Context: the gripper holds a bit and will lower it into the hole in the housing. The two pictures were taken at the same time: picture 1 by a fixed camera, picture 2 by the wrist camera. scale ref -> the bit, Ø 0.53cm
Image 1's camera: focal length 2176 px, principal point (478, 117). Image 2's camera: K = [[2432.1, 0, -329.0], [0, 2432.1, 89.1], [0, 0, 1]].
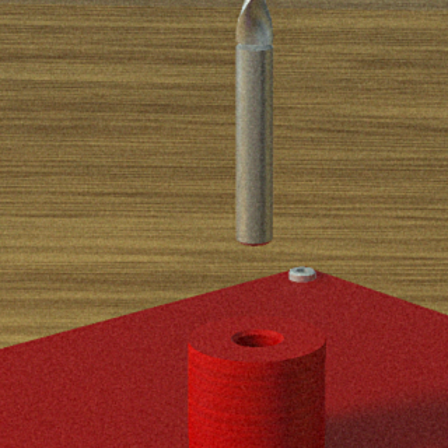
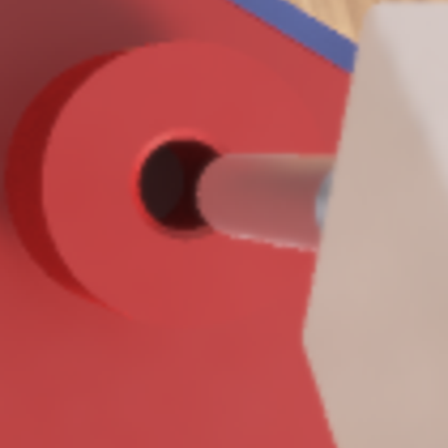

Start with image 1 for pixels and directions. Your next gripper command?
It's lined up and straight, so slide it straight in.
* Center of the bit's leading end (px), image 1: (254, 241)
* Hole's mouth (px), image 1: (257, 338)
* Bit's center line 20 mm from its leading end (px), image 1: (254, 106)
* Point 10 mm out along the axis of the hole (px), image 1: (257, 272)
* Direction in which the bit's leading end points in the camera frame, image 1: [-0.02, 0.97, 0.24]
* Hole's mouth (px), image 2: (185, 184)
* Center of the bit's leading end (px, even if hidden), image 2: (237, 194)
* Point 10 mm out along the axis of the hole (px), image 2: (218, 187)
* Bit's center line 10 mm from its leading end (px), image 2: (276, 198)
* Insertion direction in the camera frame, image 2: [0.00, 0.02, 1.00]
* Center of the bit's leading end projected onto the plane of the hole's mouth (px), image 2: (188, 189)
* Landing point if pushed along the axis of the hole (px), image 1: (254, 338)
